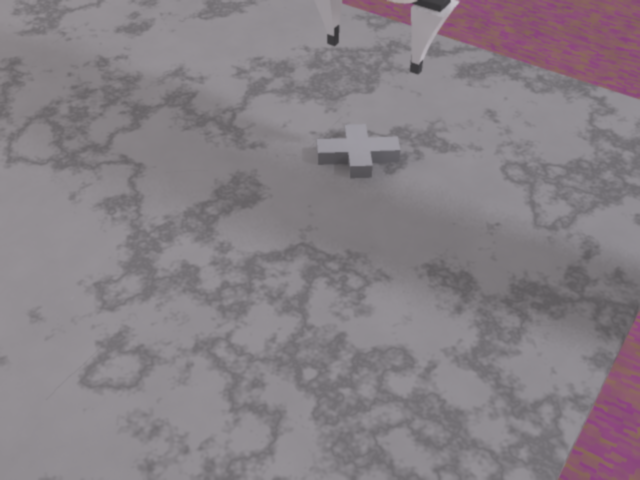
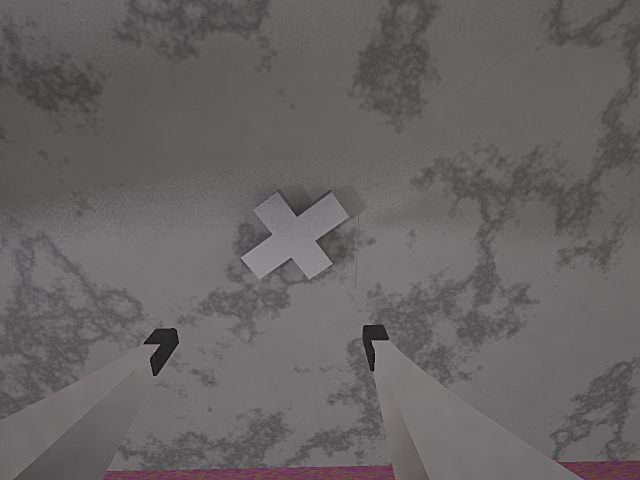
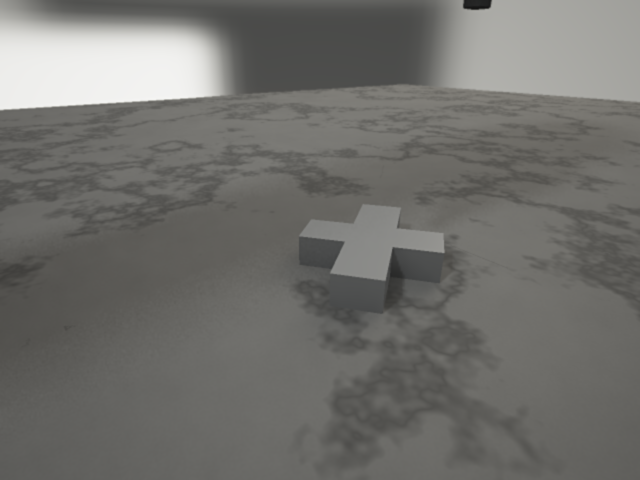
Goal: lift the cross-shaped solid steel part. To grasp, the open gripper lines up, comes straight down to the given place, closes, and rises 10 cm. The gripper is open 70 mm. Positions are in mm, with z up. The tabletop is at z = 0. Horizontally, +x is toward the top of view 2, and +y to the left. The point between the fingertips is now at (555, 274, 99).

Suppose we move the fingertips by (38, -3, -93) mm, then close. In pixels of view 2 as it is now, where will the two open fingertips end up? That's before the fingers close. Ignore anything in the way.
(236, 195) and (346, 194)

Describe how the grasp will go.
A finger catches its edge, and pushes it aside.

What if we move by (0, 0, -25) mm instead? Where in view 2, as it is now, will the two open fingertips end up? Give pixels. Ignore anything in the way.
(202, 302) and (353, 299)

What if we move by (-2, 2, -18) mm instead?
(191, 314) and (350, 311)

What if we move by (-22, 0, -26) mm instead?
(208, 341) and (352, 338)

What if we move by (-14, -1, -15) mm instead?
(201, 342) and (358, 339)

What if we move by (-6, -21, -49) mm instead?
(258, 288) and (385, 286)

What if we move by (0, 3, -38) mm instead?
(204, 289) and (343, 287)
